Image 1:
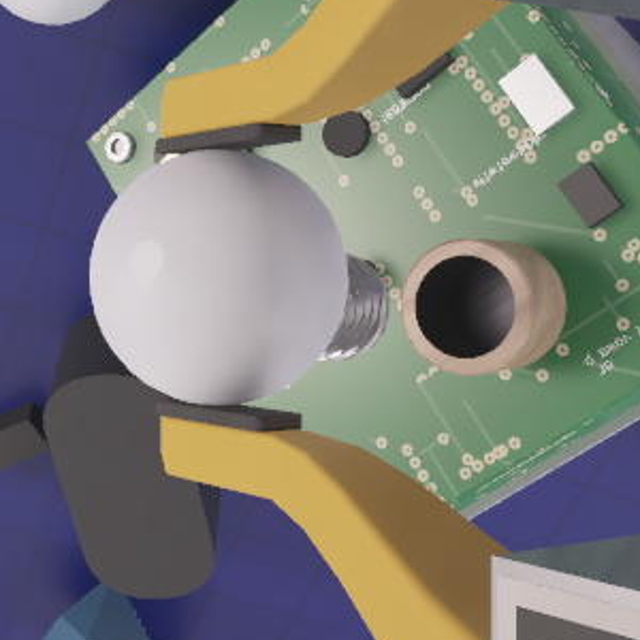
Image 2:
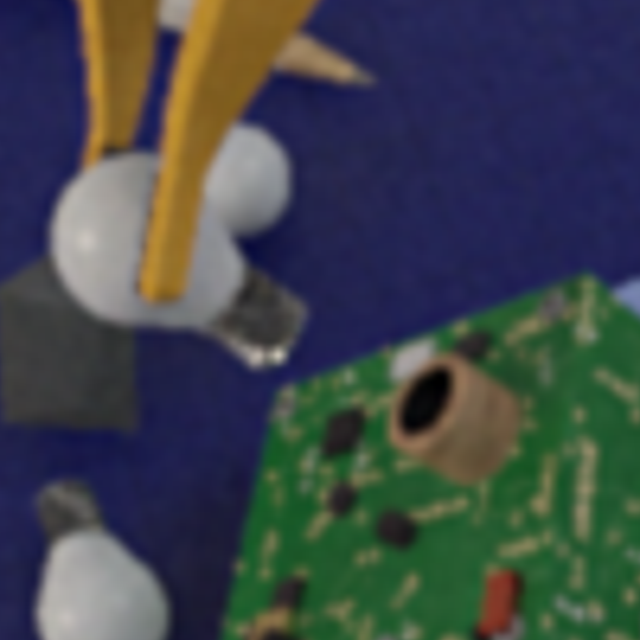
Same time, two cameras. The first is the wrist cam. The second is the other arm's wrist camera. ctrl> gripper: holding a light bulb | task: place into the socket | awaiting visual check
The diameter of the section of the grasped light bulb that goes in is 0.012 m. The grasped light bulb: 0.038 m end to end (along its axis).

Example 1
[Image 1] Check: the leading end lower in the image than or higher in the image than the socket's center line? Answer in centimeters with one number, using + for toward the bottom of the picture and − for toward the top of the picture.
0.0
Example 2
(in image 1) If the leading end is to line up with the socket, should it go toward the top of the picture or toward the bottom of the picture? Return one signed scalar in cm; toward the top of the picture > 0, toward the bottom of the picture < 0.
0.0
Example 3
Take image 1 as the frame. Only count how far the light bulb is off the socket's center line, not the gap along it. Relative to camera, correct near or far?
Near
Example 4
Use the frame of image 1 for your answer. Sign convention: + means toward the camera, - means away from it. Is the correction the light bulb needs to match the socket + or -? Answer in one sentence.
The correction is +.
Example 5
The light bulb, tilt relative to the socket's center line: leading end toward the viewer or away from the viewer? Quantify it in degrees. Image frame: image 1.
Away, 0.7 degrees
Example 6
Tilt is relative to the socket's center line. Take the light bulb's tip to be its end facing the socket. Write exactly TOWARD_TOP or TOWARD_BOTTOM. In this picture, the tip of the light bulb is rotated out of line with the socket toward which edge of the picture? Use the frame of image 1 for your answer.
TOWARD_BOTTOM
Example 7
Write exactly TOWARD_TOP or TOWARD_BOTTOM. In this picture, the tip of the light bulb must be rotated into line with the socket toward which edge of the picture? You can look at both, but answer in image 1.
TOWARD_TOP
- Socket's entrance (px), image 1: [464, 306]
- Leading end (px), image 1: [341, 308]
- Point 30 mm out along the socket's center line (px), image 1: [359, 312]
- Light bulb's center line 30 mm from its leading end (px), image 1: [197, 272]
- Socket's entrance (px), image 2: [425, 401]
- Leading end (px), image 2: [281, 334]
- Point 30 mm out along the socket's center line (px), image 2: [282, 309]
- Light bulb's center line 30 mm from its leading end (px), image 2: [116, 225]
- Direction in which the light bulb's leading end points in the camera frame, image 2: [0.67, 0.54, 0.51]
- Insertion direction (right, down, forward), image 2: [0.60, 0.52, 0.61]
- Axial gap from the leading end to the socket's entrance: 2.8 cm
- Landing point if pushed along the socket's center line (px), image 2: [413, 418]
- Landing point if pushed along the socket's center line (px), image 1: [439, 304]
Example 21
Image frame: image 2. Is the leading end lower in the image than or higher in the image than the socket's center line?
Lower
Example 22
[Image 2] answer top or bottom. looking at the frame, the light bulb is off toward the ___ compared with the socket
bottom
